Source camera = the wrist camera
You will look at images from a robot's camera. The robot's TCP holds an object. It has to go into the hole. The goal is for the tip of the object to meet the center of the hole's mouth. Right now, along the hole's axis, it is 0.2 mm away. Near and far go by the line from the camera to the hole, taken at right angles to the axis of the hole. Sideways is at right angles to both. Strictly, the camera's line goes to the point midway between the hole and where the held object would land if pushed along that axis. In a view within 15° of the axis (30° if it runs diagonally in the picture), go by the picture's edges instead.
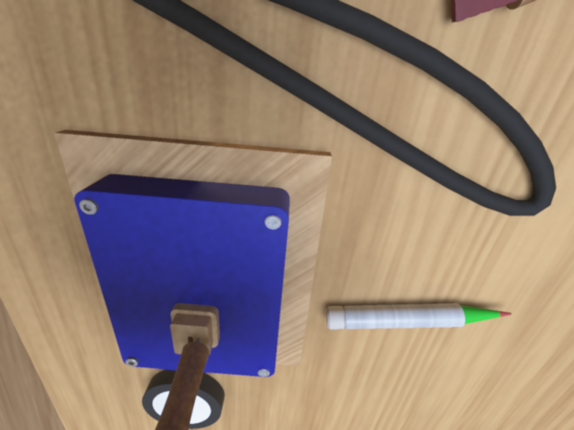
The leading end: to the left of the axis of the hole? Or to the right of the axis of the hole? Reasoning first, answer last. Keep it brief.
Leading end at (199, 341), hole at (190, 340)
Gap along the axis ≈ 0.2 mm
Pushed straight in, it lands at (199, 341)
Its miss has a component of 8.2 px right
Scale that way ≈ 2.47 px/mm
Offset = 8.2 / 2.47 = 3.3 mm
Answer: right

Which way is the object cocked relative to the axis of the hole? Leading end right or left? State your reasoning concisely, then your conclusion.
Leading end at (199, 341)
20 mm back along its center line: (184, 390)
If it were straight, that would be at (181, 391)
The difference has a component of 2.2 px right
At about 2.92 px/mm, that's 2.2 / 2.92 = 0.8 mm
Its rear end leans asin(0.8 / 20) = 2° that way, so its leading end points left
Answer: left

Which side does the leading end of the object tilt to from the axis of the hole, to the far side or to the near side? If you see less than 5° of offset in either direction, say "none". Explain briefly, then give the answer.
If it were straight, the object would be seen about 54° from end-on
It's seen about 52° from end-on
Its rear end leans 54 - 52 = 2° to the near side, so its leading end points to the far side
Answer: none
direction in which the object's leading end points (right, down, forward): [-0.02, -0.45, 0.89]
